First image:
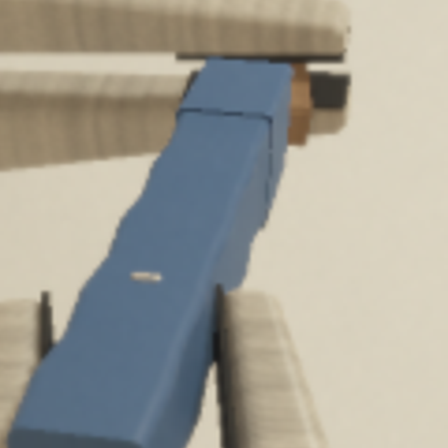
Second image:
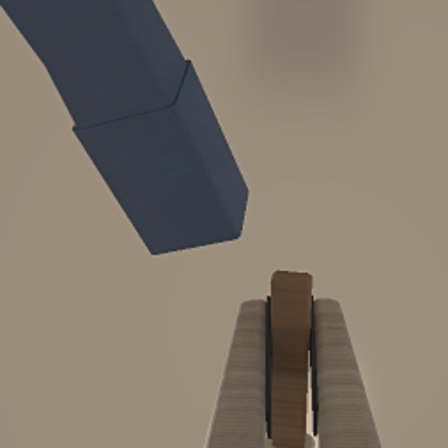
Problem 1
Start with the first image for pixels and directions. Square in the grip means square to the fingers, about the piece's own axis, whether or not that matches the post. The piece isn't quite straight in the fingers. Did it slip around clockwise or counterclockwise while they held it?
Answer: It slipped around clockwise, 3 degrees.
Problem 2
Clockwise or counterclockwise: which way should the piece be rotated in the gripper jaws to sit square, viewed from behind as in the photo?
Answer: Counterclockwise
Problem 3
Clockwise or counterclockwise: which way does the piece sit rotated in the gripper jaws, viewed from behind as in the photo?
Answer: Clockwise
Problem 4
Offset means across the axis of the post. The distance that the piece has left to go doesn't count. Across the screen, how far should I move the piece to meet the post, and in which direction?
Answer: 7 mm to the right
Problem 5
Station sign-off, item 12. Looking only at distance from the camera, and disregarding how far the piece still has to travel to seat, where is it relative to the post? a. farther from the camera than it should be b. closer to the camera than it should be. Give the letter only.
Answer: b
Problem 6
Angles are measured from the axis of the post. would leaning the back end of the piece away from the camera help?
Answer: yes
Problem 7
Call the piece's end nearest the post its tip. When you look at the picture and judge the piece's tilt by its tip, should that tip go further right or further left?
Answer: The tip should go further left.
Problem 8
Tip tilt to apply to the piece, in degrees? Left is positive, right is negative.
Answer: +7°
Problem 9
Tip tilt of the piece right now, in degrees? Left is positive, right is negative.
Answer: -7°
